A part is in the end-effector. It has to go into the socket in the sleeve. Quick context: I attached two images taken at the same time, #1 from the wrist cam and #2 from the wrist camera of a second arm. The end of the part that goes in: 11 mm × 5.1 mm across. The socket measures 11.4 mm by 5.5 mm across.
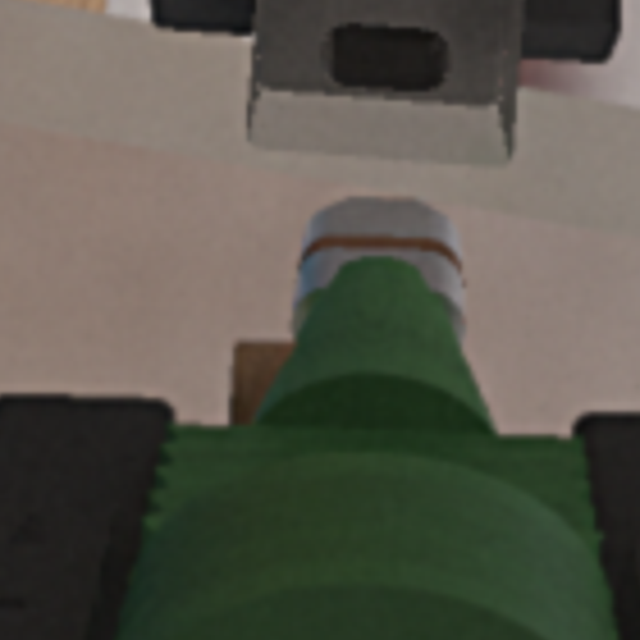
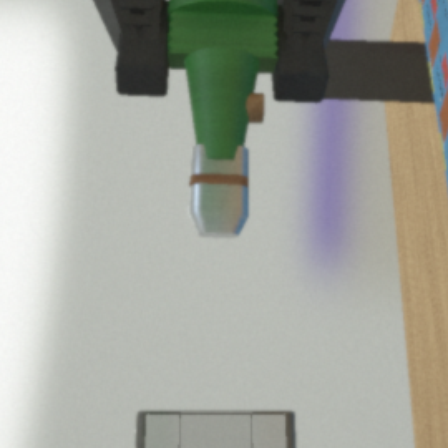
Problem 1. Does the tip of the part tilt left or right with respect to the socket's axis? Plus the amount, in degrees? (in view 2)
left, 1°
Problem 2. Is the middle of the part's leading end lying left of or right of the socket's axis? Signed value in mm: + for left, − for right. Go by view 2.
0
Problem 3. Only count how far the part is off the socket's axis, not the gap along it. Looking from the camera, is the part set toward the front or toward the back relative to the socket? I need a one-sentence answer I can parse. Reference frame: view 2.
It is set toward the back.
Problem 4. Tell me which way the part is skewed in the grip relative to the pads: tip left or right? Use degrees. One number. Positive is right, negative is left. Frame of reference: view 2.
0
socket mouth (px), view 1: (385, 57)
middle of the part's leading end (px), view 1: (381, 221)
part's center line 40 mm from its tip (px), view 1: (370, 547)
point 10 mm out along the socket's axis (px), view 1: (387, 96)
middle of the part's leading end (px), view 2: (218, 235)
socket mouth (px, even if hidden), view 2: (215, 412)
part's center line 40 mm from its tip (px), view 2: (222, 43)
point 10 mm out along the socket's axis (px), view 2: (215, 345)
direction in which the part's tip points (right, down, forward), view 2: [-0.02, 0.90, -0.43]
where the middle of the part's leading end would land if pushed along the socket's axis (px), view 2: (218, 413)
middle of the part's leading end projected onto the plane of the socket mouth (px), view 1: (378, 85)
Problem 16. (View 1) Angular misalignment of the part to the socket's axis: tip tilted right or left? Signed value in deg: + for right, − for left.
+1
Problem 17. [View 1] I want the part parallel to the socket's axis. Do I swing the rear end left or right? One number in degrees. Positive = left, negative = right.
-1
